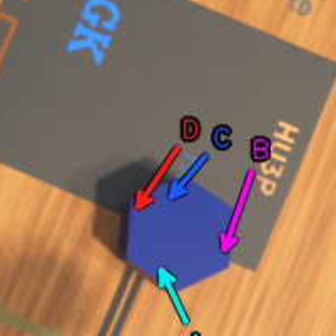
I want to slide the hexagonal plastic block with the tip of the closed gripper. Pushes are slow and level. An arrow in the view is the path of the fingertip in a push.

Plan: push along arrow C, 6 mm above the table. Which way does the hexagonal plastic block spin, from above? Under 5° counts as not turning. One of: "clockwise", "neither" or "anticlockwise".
anticlockwise
